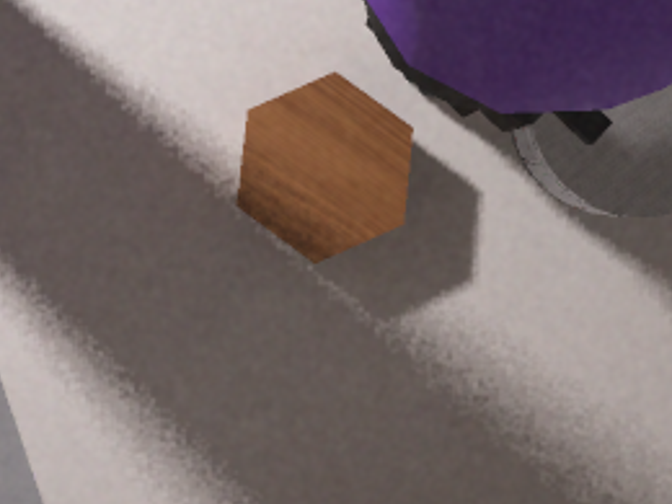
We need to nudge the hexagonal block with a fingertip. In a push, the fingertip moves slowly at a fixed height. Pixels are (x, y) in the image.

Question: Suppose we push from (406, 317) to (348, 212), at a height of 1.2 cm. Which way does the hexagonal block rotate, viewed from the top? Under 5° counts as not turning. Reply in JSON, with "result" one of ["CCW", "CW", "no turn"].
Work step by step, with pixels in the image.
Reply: In the image, it goes mostly up.
The center of mass is at (324, 168).
The push's line passes through the center of mass.
Pushing up, through the center of mass, slides it with almost no turn.
Answer: {"result": "no turn"}
